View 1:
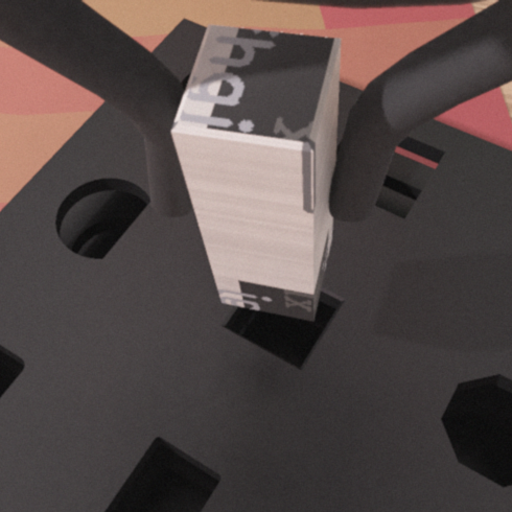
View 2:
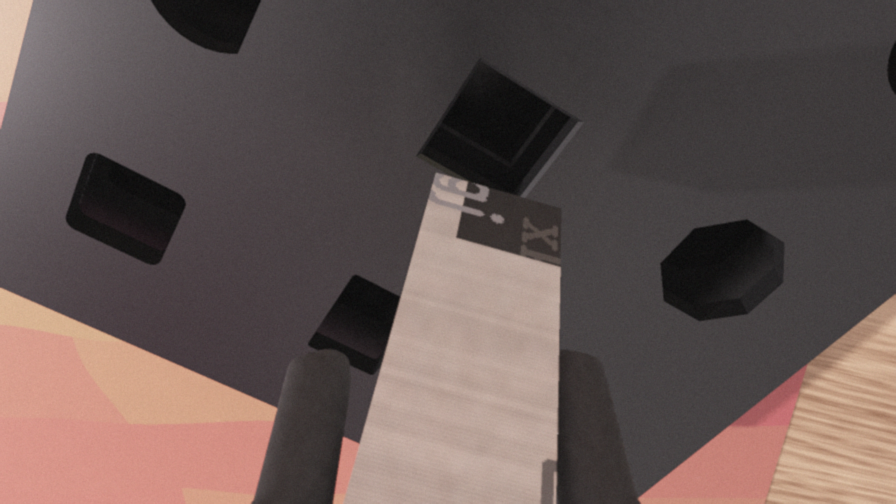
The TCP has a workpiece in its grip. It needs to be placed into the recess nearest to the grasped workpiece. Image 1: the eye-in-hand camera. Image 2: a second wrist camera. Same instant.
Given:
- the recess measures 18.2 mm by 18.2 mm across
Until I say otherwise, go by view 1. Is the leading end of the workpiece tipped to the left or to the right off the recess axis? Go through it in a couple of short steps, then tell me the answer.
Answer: Leading end at (277, 271)
50 mm back along its center line: (258, 95)
If it were straight, that would be at (295, 63)
The difference has a component of 33.1 px to the left
At about 8.22 px/mm, that's 33.1 / 8.22 = 4.0 mm
Its back end leans asin(4.0 / 50) = 5° that way, so its leading end points to the right
Answer: Right
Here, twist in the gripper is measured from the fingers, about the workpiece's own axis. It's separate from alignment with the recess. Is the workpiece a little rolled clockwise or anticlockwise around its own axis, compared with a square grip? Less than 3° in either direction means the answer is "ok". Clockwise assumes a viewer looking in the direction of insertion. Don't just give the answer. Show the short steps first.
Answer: Across its leading end, its midline runs from (237, 264) to (319, 279)
Square in the fingers, that would run from (235, 273) to (320, 270)
So it's rolled about 14° clockwise
Answer: Clockwise
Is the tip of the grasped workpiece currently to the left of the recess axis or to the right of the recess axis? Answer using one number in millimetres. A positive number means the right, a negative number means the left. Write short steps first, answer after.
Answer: Leading end at (277, 271), recess at (283, 312)
Gap along the axis ≈ 23.1 mm
Pushed straight in, it lands at (272, 328)
Its miss has a component of 9.2 px to the left
Scale that way ≈ 4.76 px/mm
Offset = 9.2 / 4.76 = 1.9 mm
Answer: -1.9
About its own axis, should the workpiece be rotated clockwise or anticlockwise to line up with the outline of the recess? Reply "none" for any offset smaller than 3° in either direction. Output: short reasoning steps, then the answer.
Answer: Across its leading end, its midline runs from (237, 264) to (319, 279)
Matched to the recess, that would run from (241, 253) to (315, 290)
So it's rolled about 17° anticlockwise
Answer: Clockwise
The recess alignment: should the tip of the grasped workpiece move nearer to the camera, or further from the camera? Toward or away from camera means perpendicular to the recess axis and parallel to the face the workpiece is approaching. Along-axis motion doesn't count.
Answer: Further
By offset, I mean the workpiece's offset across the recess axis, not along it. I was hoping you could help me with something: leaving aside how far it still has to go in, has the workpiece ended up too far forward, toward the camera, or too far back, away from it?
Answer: forward
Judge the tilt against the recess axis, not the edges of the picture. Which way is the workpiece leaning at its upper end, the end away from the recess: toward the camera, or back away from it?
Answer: Toward the camera
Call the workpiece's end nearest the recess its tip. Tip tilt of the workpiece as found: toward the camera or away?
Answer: As found, the tip is tilted 6° away from the camera.
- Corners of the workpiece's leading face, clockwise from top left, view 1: (247, 228), (327, 242), (310, 318), (226, 301)
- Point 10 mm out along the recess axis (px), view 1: (286, 289)
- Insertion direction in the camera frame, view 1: [0.04, 0.52, 0.85]
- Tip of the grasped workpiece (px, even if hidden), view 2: (481, 236)
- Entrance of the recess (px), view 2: (498, 139)
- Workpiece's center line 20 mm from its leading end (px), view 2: (464, 343)
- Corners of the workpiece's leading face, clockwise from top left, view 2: (440, 175), (554, 208), (519, 290), (415, 262)
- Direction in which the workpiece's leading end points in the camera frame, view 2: [0.14, -0.63, 0.77]
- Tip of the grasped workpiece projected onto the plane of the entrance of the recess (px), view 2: (482, 161)
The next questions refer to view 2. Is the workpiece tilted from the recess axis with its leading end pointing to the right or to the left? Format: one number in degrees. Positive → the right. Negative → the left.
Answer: 6
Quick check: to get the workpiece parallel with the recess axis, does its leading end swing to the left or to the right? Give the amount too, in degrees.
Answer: Left, 6°
